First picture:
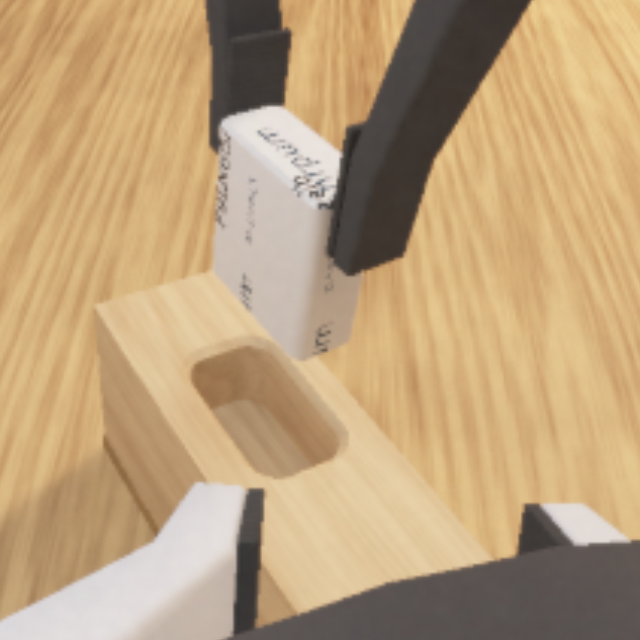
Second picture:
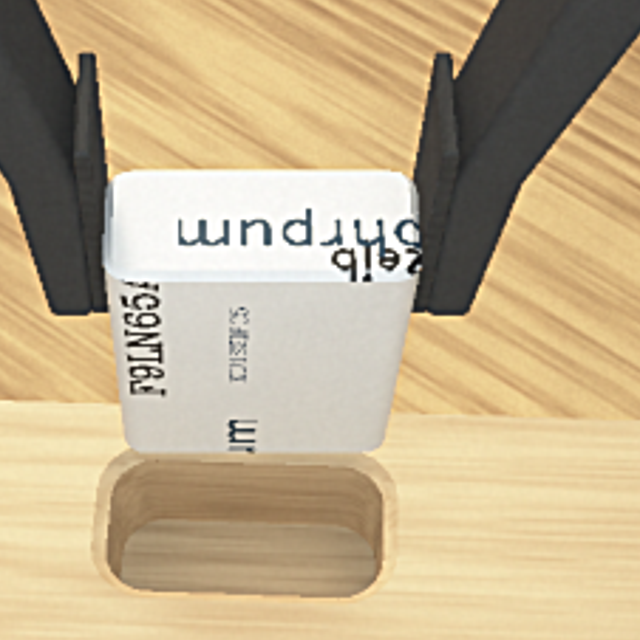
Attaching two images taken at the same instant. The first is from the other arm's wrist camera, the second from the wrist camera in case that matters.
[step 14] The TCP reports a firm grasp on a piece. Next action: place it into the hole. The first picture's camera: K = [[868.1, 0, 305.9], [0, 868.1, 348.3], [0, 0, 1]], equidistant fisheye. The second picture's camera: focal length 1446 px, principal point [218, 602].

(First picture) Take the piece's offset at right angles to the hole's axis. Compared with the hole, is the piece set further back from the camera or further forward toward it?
Further forward
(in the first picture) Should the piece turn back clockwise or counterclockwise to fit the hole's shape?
clockwise
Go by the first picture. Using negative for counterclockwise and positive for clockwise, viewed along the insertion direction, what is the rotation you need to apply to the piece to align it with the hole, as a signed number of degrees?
+3°
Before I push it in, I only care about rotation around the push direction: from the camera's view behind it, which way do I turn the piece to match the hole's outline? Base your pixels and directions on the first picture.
Clockwise
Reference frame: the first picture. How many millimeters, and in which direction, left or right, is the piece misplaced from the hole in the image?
1.3 mm, right
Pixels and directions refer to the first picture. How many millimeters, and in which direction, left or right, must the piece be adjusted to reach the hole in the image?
1.3 mm, left
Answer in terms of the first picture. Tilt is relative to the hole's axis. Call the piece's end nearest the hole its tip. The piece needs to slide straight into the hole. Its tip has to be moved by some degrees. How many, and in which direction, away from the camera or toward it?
2 degrees, toward the camera.
